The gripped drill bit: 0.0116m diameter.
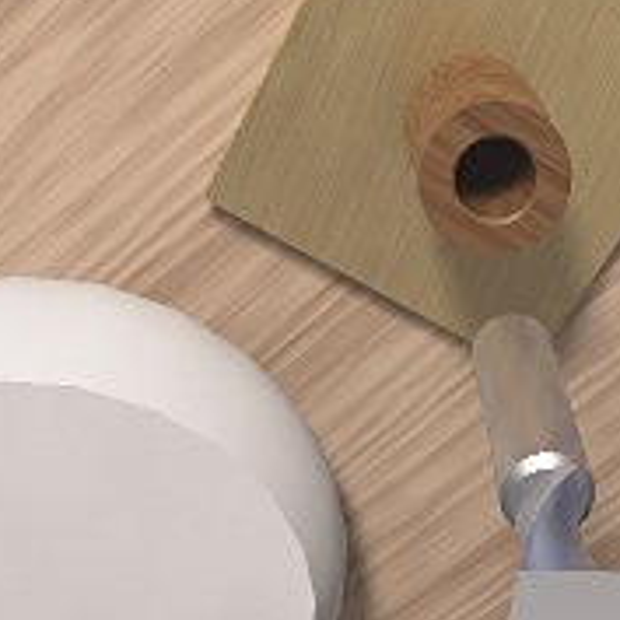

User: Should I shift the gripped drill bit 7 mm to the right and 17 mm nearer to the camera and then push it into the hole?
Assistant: Not yet. Tilt the gripped drill bit's rear end 2° to the right, pivoting on its leading end. Then make that move, and push it straight in.

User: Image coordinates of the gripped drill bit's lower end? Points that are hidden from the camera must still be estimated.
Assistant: (511, 347)

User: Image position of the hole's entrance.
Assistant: (496, 180)

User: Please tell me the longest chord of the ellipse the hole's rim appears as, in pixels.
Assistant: 83

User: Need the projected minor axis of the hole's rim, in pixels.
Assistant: 80

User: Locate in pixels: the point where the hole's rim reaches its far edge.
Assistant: (509, 218)

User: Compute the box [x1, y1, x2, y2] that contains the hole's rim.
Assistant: [455, 139, 536, 220]

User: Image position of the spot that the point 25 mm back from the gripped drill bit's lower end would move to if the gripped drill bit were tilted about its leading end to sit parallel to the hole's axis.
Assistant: (539, 430)

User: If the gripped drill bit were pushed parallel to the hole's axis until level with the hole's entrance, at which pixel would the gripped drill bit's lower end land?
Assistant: (492, 293)
